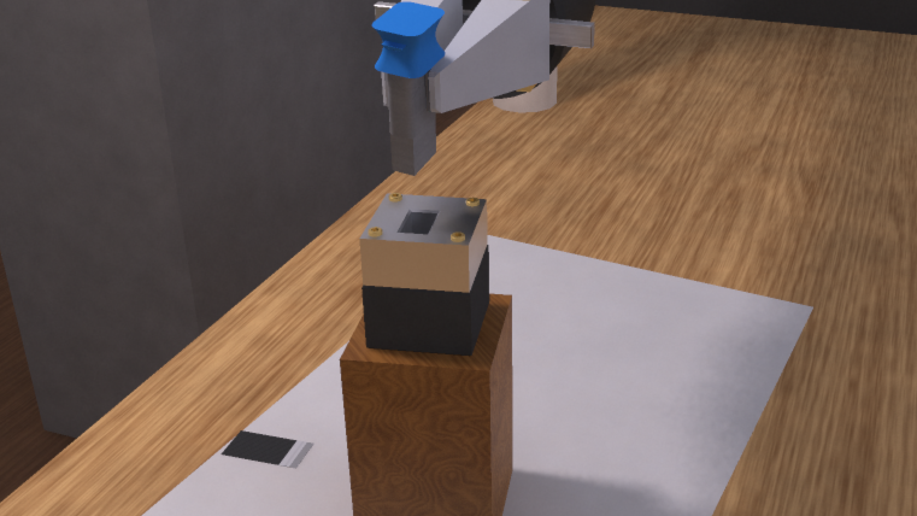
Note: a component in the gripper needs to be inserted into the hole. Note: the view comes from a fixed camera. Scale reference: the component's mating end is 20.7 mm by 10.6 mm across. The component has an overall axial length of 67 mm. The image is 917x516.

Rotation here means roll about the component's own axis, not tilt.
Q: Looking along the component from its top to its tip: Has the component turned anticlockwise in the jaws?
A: No
